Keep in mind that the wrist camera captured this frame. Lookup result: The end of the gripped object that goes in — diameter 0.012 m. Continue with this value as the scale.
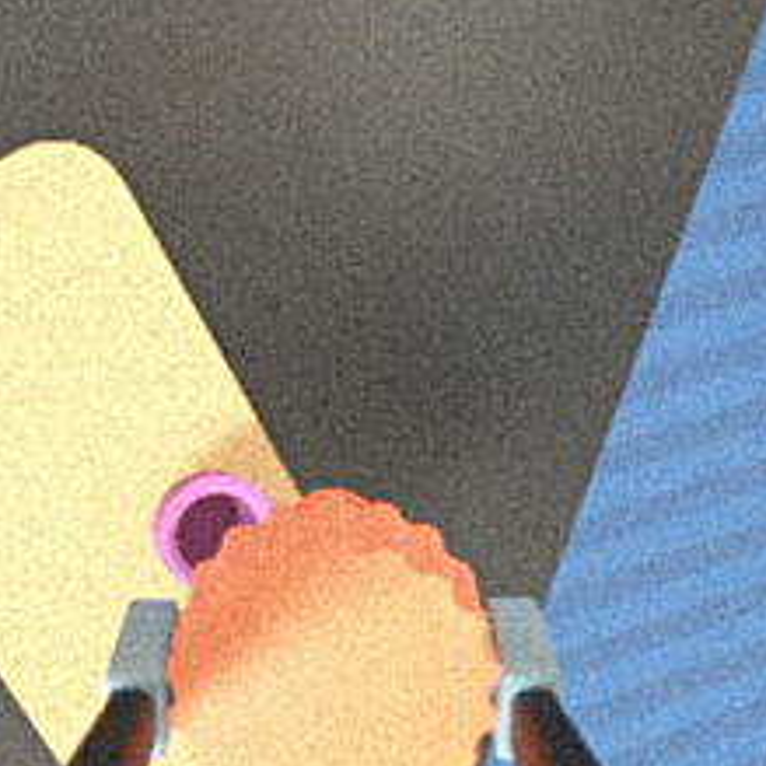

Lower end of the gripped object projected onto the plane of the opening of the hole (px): (237, 492)
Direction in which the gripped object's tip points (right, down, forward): [0.00, -0.46, 0.89]
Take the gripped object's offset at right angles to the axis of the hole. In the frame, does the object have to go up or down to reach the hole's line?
It has to go down in the frame.
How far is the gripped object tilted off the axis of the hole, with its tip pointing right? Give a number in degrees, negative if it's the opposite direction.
15.4
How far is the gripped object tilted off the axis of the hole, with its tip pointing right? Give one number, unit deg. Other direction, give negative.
15.4
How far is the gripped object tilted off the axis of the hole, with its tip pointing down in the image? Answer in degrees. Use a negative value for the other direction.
-15.0
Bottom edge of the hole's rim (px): (221, 580)
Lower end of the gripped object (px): (332, 537)
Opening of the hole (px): (220, 536)
